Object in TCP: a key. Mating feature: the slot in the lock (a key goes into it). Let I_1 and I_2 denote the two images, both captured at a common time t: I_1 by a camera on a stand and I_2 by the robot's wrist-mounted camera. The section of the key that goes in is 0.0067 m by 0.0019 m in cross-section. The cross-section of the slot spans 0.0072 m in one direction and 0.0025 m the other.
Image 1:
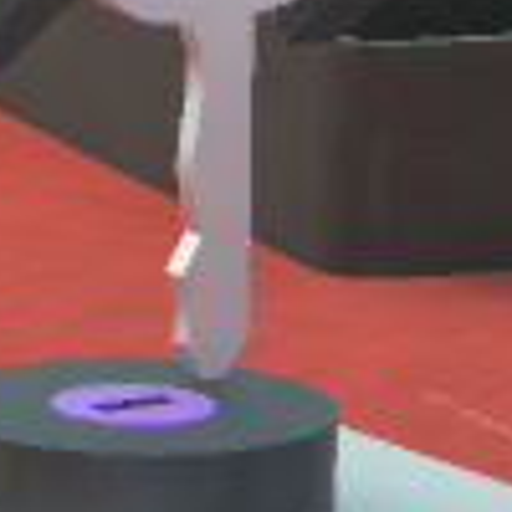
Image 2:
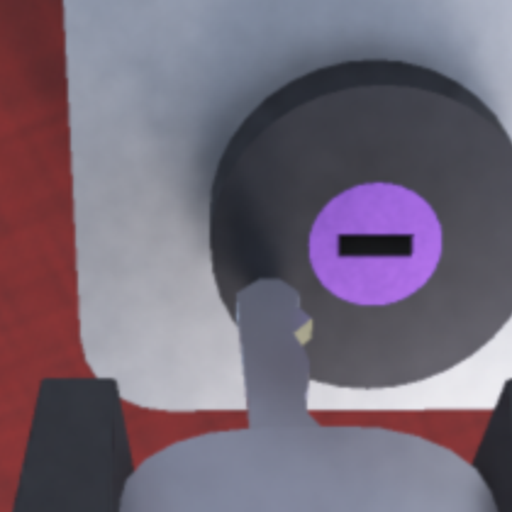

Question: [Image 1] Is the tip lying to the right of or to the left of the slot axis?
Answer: Right
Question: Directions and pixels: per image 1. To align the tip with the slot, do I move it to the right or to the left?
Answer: Left
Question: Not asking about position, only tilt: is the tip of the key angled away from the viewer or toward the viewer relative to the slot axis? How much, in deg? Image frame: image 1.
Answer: 1° away
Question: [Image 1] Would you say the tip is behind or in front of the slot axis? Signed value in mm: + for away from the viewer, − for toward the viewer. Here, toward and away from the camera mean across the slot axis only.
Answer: 9.5
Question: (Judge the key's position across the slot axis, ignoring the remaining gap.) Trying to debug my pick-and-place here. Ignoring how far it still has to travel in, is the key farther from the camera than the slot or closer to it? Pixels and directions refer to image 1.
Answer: Farther
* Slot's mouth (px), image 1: [133, 404]
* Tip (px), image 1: [205, 375]
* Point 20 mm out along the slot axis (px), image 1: [143, 148]
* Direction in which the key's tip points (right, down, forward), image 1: [0.02, 0.93, 0.36]
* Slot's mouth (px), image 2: [375, 245]
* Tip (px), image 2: [269, 288]
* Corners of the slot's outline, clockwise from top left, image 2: [338, 233], [413, 233], [412, 256], [337, 257]
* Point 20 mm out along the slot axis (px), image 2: [400, 341]
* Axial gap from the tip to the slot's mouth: 0.2 mm
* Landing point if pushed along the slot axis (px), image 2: [269, 287]
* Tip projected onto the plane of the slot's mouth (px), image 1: [205, 377]
